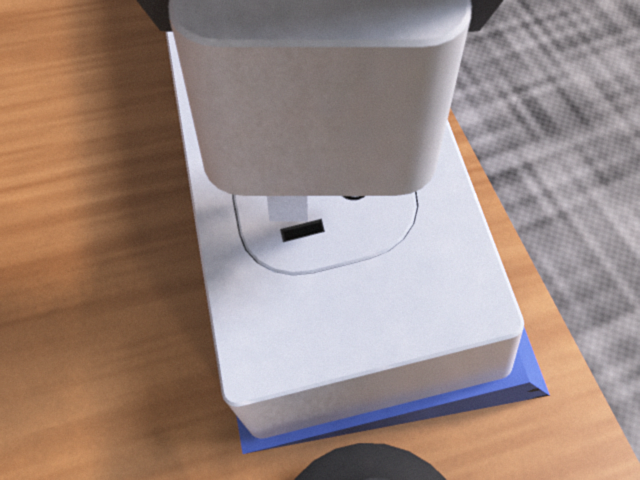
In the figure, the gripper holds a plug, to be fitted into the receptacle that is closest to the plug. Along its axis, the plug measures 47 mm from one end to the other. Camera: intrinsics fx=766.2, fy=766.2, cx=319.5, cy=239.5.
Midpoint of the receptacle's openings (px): x=322, y=194
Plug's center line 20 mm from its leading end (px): x=319, y=110
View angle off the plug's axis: 34°
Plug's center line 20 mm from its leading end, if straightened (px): x=302, y=113
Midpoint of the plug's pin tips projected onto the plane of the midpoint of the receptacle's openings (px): x=326, y=212
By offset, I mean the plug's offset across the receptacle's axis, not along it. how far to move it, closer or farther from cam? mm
farther, 3.9 mm
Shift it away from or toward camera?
Away
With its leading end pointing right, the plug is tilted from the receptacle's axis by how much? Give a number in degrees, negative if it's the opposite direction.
-7
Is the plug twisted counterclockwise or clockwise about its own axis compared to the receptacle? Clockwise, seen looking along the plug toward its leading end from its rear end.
Clockwise
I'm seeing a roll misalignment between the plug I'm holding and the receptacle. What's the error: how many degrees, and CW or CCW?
12° CW
